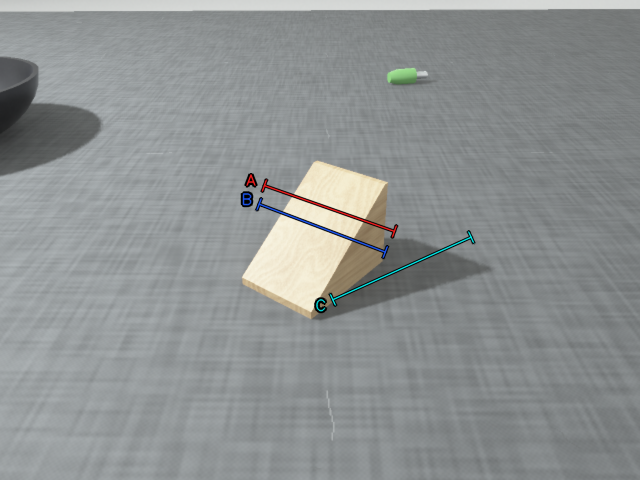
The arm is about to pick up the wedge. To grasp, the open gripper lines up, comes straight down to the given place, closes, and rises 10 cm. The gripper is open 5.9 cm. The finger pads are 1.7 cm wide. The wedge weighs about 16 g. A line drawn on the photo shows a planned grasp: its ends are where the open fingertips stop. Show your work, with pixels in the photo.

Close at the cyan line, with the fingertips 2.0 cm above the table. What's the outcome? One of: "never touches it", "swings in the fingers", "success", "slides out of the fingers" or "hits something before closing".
Open fingertips: (332, 299) and (471, 237)
Way in: clear.
Between the pads: nothing. They close 1.5 cm to the side of it.
Answer: never touches it
